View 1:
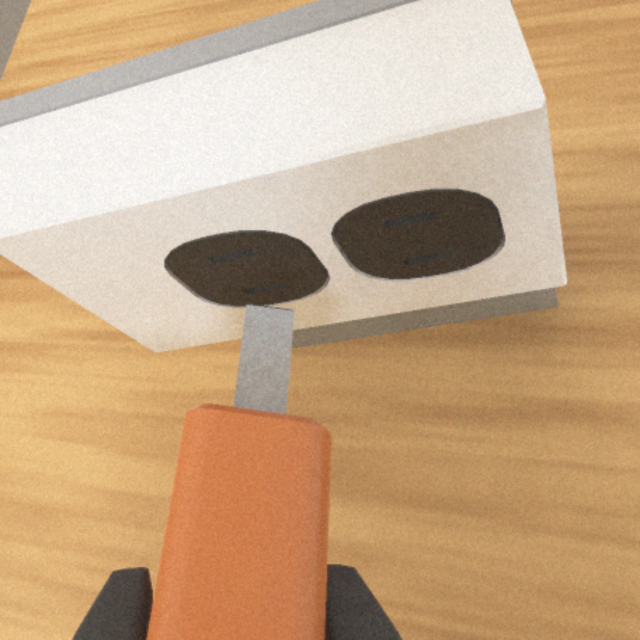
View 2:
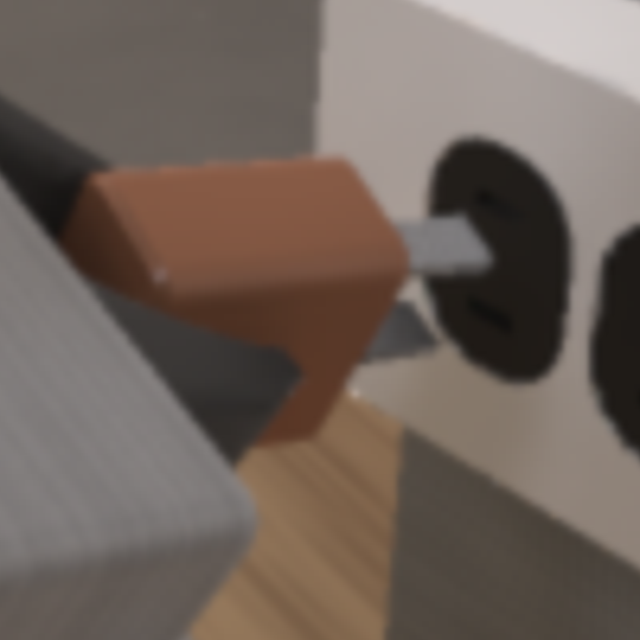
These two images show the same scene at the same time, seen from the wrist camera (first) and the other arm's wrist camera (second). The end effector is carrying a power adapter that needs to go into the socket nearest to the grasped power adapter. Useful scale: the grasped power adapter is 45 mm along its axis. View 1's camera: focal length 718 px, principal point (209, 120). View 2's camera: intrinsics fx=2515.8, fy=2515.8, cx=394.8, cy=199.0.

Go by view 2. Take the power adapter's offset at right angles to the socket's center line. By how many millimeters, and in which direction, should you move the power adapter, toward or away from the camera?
3.3 mm away from the camera

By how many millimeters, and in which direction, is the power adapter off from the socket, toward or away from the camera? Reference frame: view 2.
3.3 mm toward the camera

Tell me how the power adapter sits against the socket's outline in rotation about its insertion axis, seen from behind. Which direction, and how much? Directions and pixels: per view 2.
Clockwise, 23 degrees

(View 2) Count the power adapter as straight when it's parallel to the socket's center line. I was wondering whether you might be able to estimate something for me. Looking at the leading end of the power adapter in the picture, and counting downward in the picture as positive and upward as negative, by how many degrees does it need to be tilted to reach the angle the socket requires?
-11°

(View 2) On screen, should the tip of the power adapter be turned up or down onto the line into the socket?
up
